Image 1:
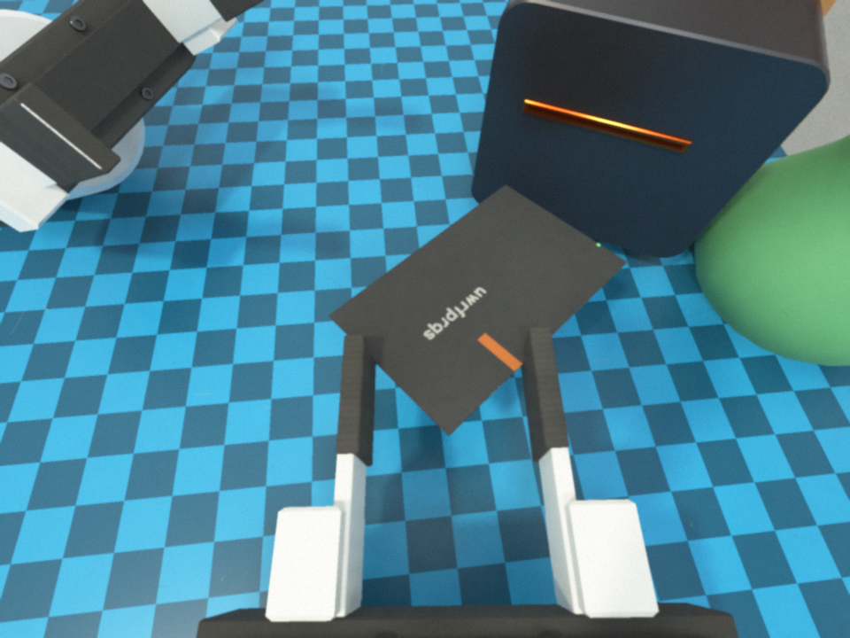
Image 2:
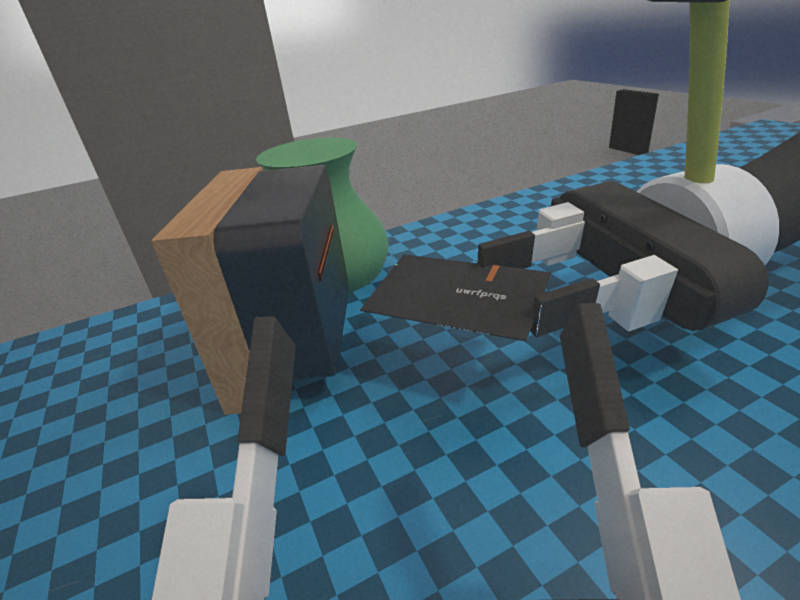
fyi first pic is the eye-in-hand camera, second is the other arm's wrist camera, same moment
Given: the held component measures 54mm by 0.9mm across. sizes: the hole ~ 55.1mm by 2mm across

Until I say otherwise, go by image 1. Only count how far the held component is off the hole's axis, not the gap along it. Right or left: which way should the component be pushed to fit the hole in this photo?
It should be pushed to the right.
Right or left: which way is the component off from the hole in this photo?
It's off to the left.
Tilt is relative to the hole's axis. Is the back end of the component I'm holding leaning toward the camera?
Yes.
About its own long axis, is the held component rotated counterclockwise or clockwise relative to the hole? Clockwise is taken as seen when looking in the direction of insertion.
Counterclockwise
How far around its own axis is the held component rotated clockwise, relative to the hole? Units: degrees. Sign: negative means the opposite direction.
-5
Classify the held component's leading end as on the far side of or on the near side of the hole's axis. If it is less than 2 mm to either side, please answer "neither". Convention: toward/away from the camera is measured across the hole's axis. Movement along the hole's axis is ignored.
Far side
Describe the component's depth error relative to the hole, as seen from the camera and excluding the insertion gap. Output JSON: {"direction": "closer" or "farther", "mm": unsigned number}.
{"direction": "farther", "mm": 19.9}
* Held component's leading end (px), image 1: (562, 221)
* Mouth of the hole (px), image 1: (603, 127)
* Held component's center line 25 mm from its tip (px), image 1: (517, 258)
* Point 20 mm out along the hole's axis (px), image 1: (593, 165)
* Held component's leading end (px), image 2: (383, 280)
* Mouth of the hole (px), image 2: (328, 250)
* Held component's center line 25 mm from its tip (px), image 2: (423, 286)
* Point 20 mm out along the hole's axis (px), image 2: (364, 246)
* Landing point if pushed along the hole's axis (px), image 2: (334, 285)
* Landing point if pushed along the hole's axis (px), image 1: (576, 170)
